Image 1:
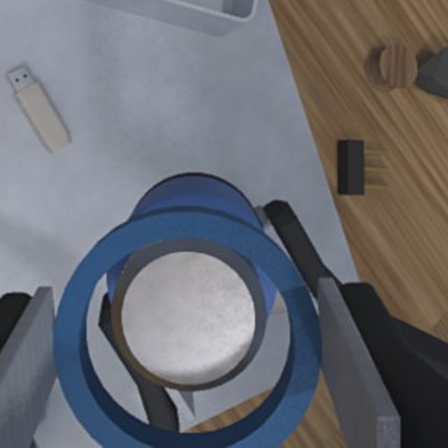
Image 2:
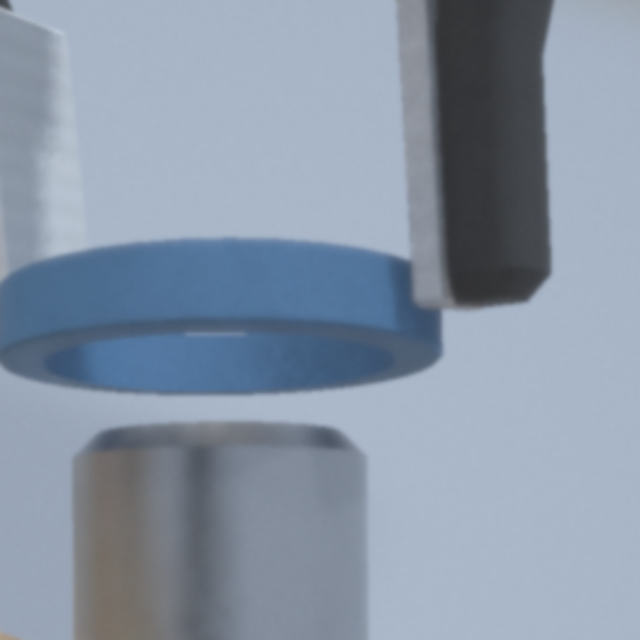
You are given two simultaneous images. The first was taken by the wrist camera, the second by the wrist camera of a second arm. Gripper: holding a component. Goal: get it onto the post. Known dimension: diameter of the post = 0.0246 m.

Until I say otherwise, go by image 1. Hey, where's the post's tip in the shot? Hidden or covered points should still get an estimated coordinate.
(188, 318)
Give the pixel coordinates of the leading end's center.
(187, 331)
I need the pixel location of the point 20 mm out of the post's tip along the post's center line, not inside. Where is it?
(183, 372)
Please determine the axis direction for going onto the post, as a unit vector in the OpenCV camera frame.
[0.06, -0.01, 1.00]
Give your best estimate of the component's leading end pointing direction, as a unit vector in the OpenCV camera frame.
[0.06, -0.01, 1.00]
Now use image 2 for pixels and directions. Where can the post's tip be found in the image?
(219, 435)
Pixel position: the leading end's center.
(218, 366)
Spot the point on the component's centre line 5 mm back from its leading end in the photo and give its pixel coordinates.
(218, 307)
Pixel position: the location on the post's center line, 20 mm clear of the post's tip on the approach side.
(217, 197)
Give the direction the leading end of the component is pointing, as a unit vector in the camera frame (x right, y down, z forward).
[0.01, 1.00, 0.00]
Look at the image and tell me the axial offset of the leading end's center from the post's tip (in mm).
6
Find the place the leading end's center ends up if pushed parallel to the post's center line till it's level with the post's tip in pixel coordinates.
(219, 435)
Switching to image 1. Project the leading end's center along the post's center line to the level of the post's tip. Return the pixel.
(188, 318)
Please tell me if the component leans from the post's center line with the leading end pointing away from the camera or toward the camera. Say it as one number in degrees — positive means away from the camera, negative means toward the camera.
0
